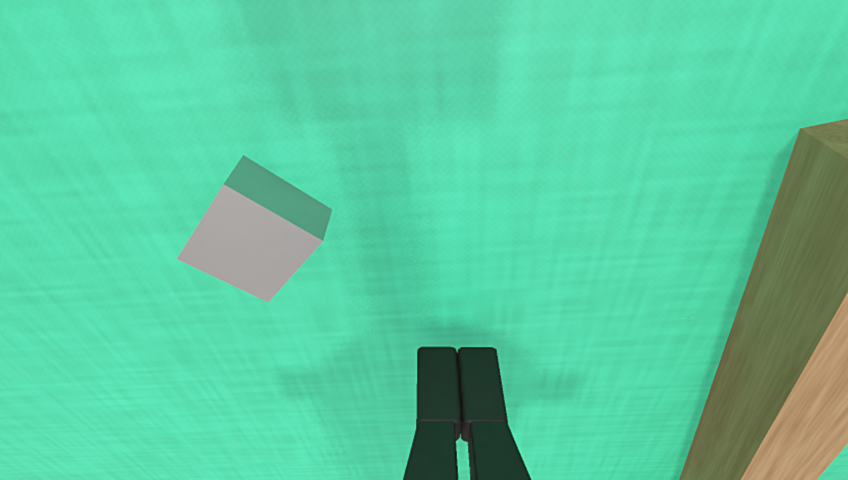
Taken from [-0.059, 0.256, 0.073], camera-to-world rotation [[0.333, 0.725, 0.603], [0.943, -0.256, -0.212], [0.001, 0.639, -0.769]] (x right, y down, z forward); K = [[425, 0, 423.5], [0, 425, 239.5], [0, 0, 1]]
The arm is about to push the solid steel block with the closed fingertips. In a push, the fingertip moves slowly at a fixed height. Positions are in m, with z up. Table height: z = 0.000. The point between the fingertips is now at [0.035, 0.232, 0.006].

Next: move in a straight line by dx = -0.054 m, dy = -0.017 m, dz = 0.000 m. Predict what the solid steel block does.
It slides, and turns counterclockwise by about 40° (seen from above).

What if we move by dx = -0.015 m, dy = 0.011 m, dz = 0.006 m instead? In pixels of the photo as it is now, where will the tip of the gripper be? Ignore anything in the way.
[485, 335]

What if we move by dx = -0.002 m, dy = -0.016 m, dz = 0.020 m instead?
[393, 436]
